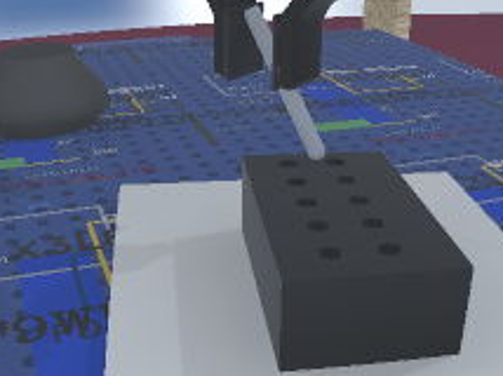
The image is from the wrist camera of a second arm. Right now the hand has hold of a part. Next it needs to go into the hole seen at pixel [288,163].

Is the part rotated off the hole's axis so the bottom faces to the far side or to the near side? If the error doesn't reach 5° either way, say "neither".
Near side
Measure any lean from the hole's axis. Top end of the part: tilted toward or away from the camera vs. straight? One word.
away
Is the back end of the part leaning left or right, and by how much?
Left, 27°
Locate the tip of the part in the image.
(320, 159)
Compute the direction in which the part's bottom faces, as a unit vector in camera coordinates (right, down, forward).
[0.42, 0.91, 0.05]
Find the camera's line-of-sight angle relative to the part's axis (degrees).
88°
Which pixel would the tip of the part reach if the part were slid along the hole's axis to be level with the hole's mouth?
(319, 164)
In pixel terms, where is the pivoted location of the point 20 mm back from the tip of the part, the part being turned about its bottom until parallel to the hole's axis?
(323, 91)
